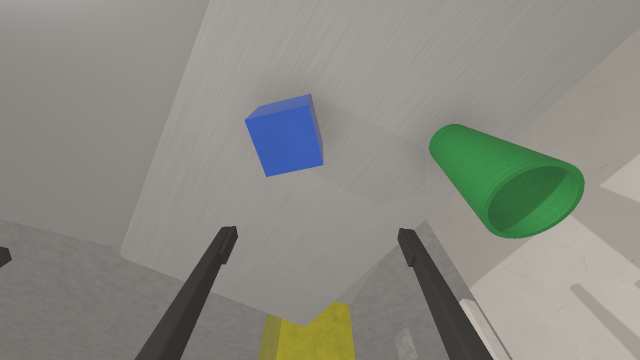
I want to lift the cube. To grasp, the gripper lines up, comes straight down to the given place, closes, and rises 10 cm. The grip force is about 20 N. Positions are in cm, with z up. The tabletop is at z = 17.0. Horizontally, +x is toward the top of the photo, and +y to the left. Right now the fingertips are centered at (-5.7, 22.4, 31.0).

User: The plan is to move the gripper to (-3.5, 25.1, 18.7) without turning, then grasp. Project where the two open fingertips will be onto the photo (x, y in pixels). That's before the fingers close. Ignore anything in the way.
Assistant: (244, 125) and (336, 127)

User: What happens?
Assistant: It's held firmly, and lifts cleanly.

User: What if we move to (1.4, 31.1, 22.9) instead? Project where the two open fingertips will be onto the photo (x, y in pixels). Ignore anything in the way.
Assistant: (131, 73) and (256, 75)

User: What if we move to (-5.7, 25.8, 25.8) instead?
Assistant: (212, 183) and (331, 185)

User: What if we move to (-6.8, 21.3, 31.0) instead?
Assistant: (260, 245) and (414, 247)

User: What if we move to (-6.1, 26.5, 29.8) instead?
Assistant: (174, 221) and (321, 223)
